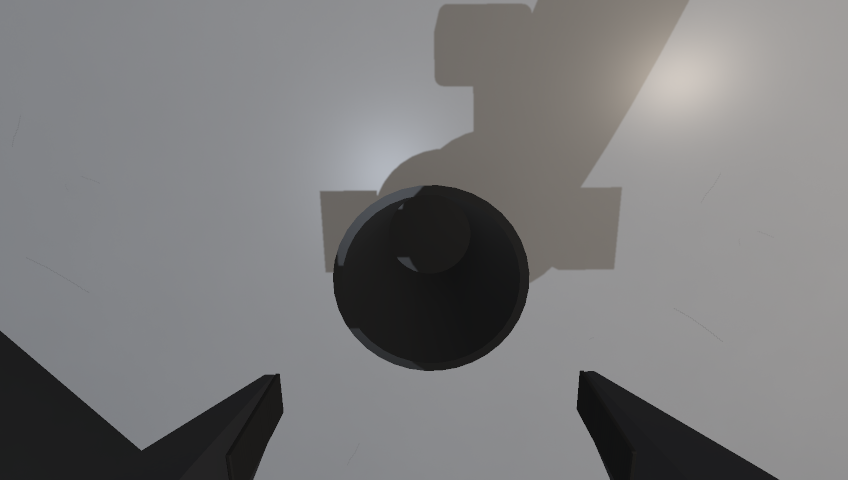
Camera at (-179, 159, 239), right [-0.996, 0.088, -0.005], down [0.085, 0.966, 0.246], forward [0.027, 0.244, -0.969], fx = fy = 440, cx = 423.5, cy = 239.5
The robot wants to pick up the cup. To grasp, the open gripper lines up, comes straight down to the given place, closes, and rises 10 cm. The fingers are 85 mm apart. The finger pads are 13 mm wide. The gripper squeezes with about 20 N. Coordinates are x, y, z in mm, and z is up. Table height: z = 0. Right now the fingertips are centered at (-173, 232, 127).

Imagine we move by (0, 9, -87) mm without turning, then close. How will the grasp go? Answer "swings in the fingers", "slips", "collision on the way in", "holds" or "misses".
holds

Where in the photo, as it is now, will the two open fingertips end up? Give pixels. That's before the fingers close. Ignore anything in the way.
(340, 304) and (516, 302)

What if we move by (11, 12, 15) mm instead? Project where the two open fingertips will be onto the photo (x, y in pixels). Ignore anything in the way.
(228, 471) and (553, 468)

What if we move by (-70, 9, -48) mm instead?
(500, 328) and (716, 326)
